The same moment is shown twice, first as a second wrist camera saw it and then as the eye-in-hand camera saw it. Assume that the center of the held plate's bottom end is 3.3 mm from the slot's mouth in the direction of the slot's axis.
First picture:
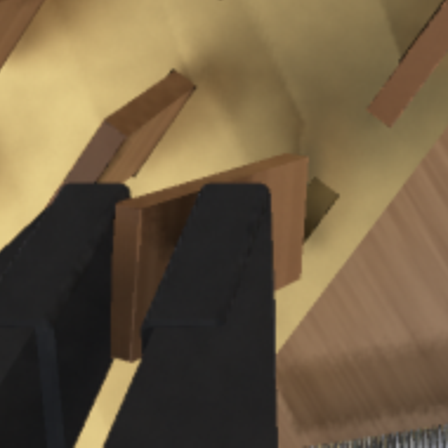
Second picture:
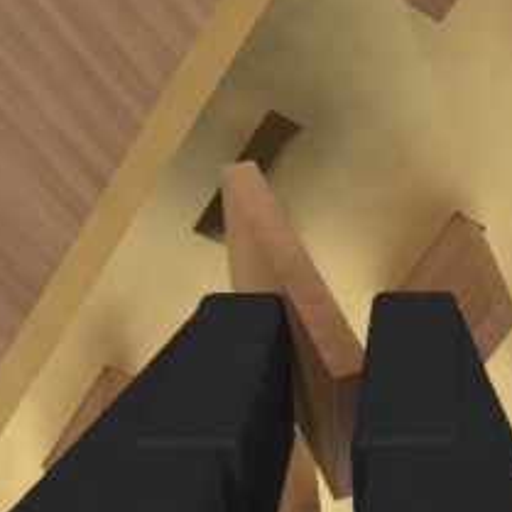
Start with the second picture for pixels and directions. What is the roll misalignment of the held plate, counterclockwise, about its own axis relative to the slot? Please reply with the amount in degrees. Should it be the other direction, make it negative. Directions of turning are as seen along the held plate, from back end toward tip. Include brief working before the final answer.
Across its tip, its midline runs from [224, 227] to [257, 220]
Matched to the slot, that would run from [227, 219] to [254, 228]
So it's rolled about 35° counterclockwise
Answer: 35
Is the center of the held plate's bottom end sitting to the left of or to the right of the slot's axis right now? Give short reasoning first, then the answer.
Tip at [241, 224], slot at [247, 179]
Gap along the axis ≈ 3.3 mm
Pushed straight in, it lands at [240, 211]
Its miss has a component of 7.9 px left
Scale that way ≈ 8.69 px/mm
Offset = 7.9 / 8.69 = 0.9 mm
Answer: Left
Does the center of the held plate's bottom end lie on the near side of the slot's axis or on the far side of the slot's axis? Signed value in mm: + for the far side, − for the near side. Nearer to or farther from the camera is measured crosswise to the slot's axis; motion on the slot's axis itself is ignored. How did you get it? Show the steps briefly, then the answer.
The second picture: tip at [241, 224], slot at [247, 179]
The first picture: tip at [294, 215], slot at [293, 231]
Let g be the gap along the axis, d the offset away from the second picture's camera, and s the offset to the right in the second picture
s ≈ -0.9 mm
In the second picture it looks 5.1 mm out along the axis: 0.42 g + 0.91 d + 0.01 s = 5.1
In the first picture it looks -1.8 mm out along the axis: 0.5 g - 0.74 d + 0.44 s = -1.8
Solving: g = 3.3 mm, d = 4.1 mm
Answer: 4.1
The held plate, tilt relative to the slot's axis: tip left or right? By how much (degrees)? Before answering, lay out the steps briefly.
Tip at [241, 224]
30 mm back along its center line: [331, 396]
If it were straight, that would be at [245, 370]
The difference has a component of 86.6 px right
At about 10.68 px/mm, that's 86.6 / 10.68 = 8.1 mm
Its back end leans asin(8.1 / 30) = 16° that way, so its tip points left
Answer: 16° left
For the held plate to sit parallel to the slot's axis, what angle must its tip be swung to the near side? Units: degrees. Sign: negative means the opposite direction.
-9
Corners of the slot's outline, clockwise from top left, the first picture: [314, 176], [340, 195], [273, 285], [248, 266]
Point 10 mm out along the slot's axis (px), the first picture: [271, 262]
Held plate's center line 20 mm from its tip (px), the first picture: [208, 249]
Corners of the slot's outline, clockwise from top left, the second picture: [269, 108], [304, 127], [226, 247], [191, 230]
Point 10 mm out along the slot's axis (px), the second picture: [249, 218]
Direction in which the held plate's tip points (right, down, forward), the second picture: [-0.43, -0.58, 0.69]
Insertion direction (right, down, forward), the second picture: [-0.19, -0.48, 0.86]
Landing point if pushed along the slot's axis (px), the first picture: [301, 205]
